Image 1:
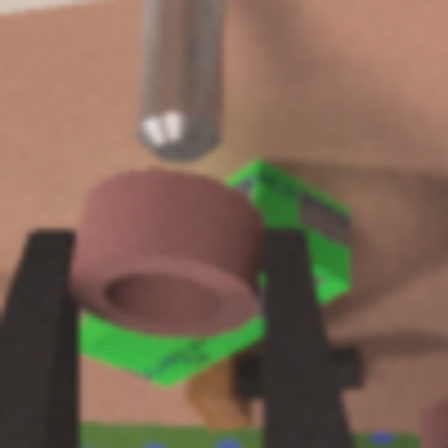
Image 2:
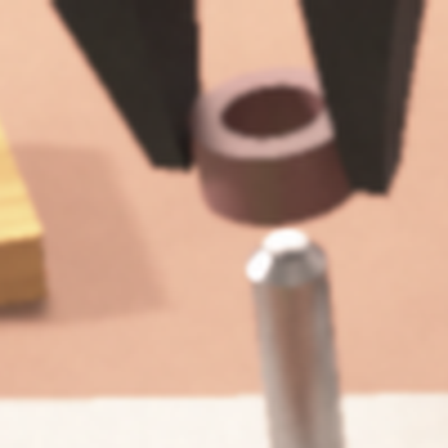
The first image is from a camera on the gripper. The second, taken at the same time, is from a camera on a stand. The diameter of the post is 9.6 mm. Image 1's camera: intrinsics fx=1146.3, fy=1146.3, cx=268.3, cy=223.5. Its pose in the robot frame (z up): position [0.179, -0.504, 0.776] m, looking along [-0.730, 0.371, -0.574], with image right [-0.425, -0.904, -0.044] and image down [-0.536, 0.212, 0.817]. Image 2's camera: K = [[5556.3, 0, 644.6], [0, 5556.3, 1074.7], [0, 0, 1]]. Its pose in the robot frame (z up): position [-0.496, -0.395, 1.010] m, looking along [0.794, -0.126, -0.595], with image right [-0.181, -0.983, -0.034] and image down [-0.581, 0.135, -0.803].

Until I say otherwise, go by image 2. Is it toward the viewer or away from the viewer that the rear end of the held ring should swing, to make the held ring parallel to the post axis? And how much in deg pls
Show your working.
If it were straight, the held ring would be seen about 53° from end-on
It's seen about 58° from end-on
Its rear end leans 58 - 53 = 5° away from the viewer, so its leading end points toward the viewer
Answer: Toward, 5°
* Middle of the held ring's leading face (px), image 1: (174, 216)
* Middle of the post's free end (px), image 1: (178, 152)
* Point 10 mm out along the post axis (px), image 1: (175, 233)
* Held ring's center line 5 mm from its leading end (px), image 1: (169, 257)
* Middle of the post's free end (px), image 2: (286, 247)
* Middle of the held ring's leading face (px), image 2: (282, 184)
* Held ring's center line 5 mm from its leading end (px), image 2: (277, 147)
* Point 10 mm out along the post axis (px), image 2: (279, 180)
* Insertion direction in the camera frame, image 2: [0.04, 0.69, 0.73]
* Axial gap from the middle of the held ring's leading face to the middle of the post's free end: 8.5 mm
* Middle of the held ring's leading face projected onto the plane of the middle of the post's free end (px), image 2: (289, 241)
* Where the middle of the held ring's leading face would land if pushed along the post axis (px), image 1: (177, 146)
